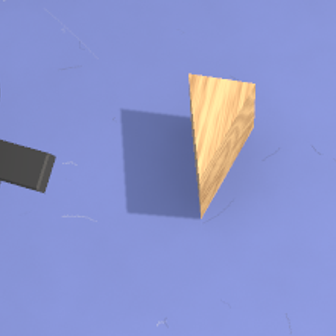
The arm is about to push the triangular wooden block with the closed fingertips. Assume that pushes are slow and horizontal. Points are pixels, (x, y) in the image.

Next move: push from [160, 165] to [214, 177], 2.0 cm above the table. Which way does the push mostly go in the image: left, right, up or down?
right

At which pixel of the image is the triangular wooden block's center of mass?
[215, 132]

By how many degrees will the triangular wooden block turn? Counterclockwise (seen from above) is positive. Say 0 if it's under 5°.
28
